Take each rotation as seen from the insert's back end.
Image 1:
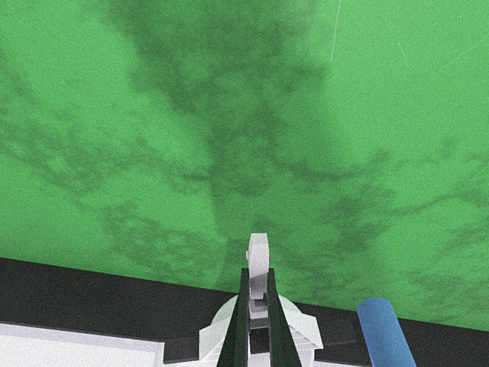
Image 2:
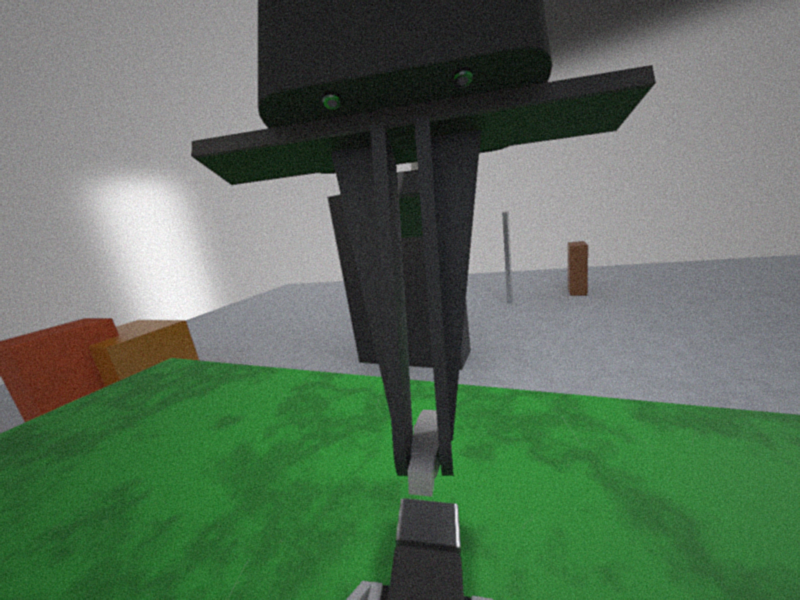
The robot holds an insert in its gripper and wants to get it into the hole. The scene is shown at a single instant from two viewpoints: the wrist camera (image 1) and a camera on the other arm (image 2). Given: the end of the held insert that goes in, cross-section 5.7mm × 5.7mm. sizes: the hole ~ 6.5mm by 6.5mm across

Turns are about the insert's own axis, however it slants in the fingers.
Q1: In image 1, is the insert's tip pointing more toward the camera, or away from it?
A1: Away
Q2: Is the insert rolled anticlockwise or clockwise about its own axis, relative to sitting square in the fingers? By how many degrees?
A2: 4 degrees anticlockwise
